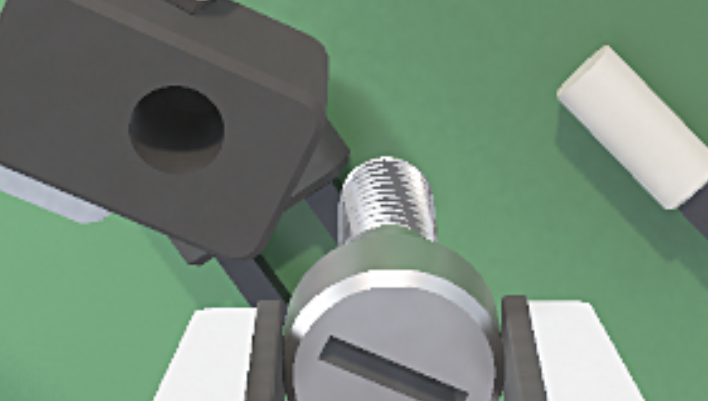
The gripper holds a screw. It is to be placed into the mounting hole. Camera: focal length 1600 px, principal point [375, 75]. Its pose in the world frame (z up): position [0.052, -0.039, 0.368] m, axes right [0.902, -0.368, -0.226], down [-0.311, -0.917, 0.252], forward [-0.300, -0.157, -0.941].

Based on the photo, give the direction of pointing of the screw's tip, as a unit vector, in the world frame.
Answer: [-0.19, 0.16, -0.97]
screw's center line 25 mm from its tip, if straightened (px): [392, 346]
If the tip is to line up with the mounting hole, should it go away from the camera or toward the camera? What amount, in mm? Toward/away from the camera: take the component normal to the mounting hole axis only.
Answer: away, 3.2 mm
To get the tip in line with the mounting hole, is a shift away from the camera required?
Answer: yes
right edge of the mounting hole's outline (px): [224, 136]
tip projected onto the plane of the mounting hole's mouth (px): [383, 124]
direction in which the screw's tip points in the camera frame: [-0.01, -0.34, 0.94]
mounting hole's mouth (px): [176, 130]
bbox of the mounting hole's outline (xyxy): [128, 85, 224, 174]
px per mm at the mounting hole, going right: 10.7
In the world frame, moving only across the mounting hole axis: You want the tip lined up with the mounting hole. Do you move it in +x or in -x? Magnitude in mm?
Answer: -x, 17.8 mm
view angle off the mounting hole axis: 22.9°
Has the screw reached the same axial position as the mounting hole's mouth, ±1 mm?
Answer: no
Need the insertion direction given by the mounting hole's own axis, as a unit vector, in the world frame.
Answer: [-0.18, 0.17, -0.97]
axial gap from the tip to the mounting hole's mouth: 16.8 mm
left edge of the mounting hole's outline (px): [128, 124]
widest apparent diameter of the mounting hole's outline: 96 px
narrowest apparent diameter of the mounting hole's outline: 88 px
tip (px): [386, 198]
